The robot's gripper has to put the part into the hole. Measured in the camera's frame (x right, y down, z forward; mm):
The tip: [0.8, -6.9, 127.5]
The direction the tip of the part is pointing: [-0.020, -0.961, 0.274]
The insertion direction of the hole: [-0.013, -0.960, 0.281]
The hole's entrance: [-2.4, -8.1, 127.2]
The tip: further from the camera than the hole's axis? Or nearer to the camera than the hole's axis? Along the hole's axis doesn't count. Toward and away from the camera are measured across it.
Further

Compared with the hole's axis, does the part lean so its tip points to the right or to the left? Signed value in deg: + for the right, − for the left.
0

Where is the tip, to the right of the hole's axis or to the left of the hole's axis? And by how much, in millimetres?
Right, 3.3 mm

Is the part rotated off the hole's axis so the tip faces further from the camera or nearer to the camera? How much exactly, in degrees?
0°
